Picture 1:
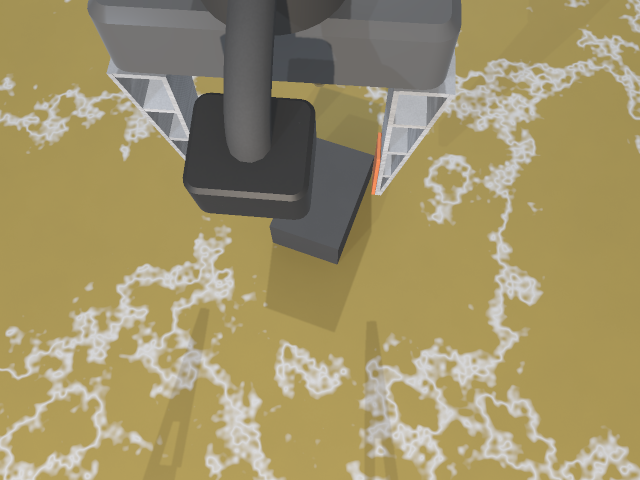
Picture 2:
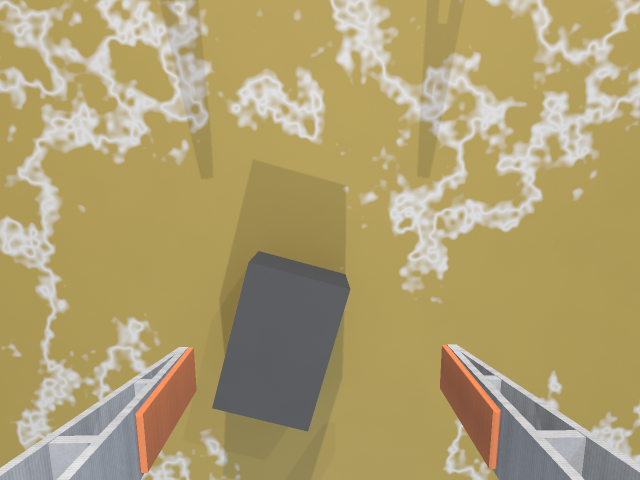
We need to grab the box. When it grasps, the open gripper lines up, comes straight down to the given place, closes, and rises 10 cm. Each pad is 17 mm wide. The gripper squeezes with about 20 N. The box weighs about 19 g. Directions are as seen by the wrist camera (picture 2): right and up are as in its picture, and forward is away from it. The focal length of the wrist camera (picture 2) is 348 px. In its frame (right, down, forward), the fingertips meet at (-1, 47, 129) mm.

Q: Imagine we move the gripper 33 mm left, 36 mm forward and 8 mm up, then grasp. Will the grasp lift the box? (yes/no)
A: yes
